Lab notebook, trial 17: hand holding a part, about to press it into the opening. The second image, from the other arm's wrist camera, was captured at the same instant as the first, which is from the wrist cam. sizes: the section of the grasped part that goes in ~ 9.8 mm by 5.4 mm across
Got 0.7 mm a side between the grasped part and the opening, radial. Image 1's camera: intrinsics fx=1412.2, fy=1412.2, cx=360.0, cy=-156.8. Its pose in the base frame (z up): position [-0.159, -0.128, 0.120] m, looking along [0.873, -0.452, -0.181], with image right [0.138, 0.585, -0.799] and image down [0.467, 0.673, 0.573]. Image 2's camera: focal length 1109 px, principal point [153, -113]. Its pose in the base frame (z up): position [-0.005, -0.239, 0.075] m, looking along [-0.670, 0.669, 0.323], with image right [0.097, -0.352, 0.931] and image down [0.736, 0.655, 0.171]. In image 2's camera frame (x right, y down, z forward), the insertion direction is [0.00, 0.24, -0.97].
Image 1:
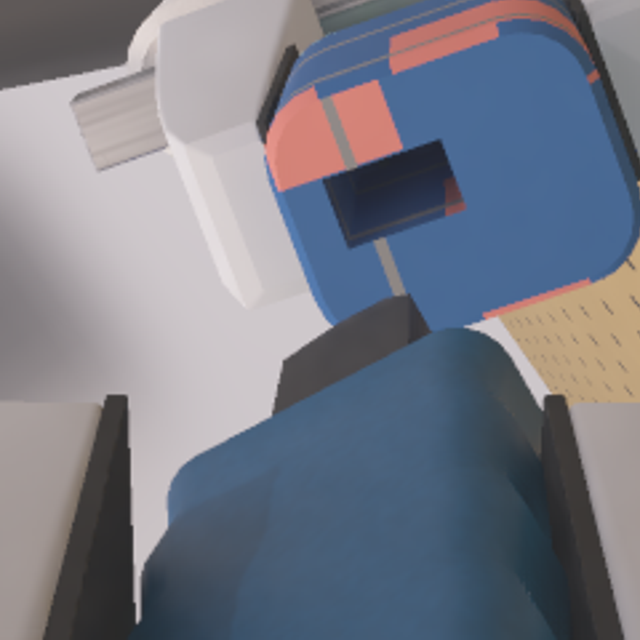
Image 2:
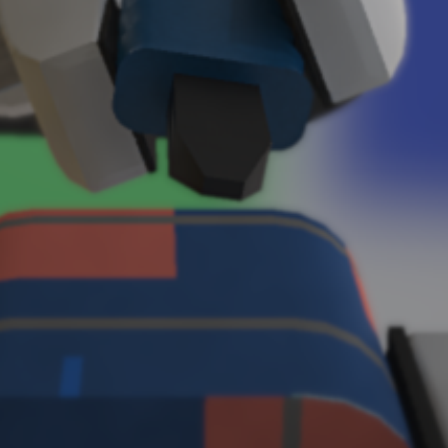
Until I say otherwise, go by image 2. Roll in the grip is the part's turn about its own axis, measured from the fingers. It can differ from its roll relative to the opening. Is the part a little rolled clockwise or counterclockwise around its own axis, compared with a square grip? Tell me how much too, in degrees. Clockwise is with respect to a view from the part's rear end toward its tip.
30° counterclockwise

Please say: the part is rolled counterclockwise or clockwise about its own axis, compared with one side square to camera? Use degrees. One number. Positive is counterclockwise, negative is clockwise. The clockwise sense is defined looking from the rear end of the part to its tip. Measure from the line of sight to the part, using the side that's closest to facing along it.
16

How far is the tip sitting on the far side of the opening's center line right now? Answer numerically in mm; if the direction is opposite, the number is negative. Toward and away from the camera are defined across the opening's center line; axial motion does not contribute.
1.0

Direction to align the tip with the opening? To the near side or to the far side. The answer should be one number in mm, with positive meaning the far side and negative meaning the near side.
-1.0

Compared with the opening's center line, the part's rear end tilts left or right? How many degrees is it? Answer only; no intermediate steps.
0°

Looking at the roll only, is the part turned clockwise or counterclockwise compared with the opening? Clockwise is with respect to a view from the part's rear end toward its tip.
Counterclockwise
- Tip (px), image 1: [369, 323]
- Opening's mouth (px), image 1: [394, 194]
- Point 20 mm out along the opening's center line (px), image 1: [388, 287]
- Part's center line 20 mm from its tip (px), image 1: [355, 474]
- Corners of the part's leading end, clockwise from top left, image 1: [338, 322], [385, 297], [400, 323], [353, 348]
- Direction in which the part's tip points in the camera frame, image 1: [0.05, -0.10, 0.99]
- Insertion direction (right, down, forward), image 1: [0.05, -0.10, 0.99]
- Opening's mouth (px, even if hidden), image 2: [219, 333]
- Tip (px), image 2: [223, 189]
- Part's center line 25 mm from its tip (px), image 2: [210, 81]
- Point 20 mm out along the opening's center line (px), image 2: [207, 197]
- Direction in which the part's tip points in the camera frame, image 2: [0.00, 0.24, -0.97]
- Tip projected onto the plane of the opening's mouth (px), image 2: [241, 343]
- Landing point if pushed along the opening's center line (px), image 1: [379, 209]

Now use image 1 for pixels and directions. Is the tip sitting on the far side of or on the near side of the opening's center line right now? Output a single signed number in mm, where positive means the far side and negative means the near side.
1.5

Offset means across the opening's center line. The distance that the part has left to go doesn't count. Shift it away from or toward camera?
Toward
